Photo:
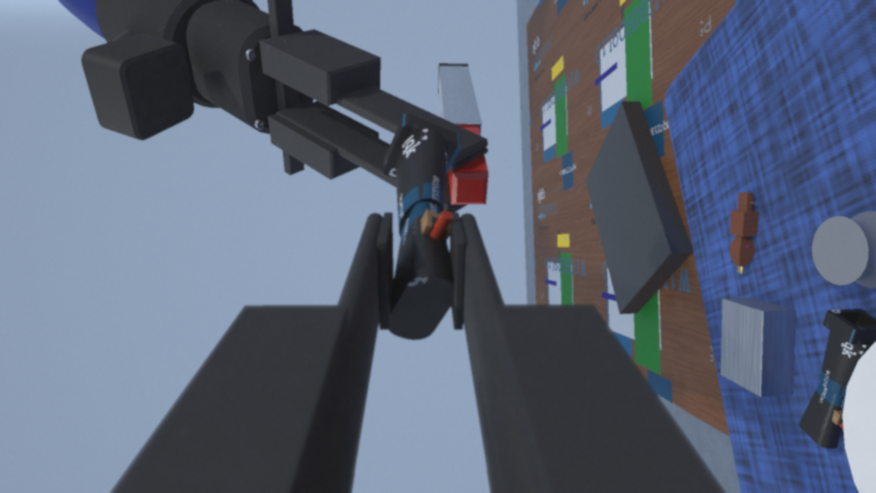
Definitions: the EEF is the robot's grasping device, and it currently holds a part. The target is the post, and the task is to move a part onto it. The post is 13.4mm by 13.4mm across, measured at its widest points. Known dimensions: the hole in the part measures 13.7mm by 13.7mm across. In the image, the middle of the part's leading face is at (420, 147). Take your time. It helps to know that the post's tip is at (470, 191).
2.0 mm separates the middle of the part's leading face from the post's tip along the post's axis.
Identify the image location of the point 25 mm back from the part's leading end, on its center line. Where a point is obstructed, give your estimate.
(421, 187)
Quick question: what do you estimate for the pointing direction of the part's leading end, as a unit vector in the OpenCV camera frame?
[-0.03, -0.65, 0.76]
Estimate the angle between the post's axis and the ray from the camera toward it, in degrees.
29
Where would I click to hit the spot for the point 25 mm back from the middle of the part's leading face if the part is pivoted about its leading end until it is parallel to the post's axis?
(420, 180)
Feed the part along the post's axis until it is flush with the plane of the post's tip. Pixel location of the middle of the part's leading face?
(420, 145)
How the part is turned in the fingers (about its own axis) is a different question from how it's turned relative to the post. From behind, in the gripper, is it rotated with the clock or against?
with
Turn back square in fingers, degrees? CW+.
-23°
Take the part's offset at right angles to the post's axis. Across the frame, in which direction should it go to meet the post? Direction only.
right
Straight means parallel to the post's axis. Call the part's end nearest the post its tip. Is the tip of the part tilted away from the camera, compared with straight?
No
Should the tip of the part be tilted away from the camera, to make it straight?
Yes
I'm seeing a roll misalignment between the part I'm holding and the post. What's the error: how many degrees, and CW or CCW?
23° CW
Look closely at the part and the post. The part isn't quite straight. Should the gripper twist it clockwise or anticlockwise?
anticlockwise
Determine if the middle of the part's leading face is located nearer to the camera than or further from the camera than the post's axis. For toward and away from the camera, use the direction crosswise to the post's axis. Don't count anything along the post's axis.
nearer
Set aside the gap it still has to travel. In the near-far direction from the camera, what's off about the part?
It's too near the camera.
